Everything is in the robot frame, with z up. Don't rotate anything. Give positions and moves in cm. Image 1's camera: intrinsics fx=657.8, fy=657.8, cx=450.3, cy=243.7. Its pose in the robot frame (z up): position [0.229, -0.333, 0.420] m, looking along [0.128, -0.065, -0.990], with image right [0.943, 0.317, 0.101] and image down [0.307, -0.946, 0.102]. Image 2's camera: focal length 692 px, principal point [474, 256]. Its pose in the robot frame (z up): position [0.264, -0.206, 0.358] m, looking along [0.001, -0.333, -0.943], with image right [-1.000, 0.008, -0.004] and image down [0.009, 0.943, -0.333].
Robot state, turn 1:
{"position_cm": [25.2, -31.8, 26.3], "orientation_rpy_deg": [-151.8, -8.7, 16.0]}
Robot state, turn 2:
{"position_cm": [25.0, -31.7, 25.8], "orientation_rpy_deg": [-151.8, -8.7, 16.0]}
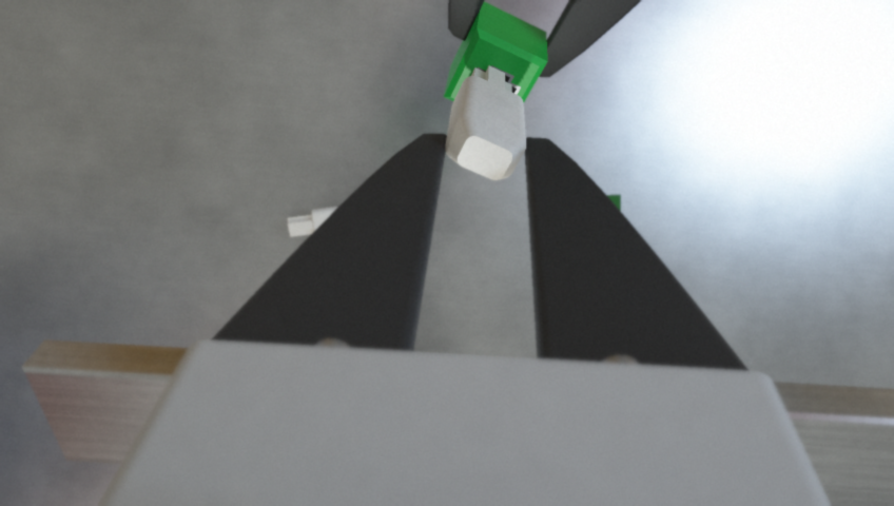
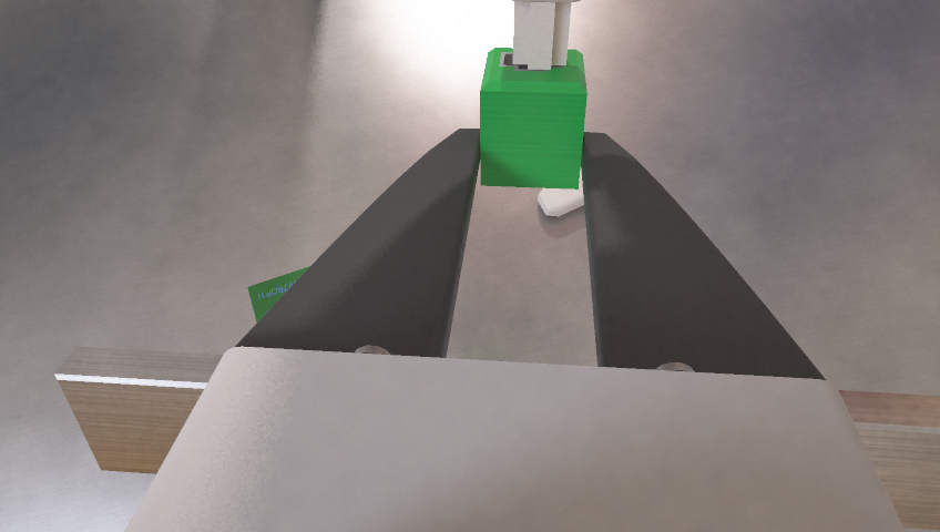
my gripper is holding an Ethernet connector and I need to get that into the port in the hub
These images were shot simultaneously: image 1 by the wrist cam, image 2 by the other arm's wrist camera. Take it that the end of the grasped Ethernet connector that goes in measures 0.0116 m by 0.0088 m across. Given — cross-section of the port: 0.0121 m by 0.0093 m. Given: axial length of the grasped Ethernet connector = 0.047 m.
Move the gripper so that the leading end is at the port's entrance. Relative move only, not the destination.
[0.2, -0.1, -0.1]
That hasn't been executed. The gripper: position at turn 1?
[25.2, -31.8, 26.3]
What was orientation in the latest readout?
[-151.8, -8.7, 16.0]
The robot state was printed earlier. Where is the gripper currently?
[25.0, -31.7, 25.8]
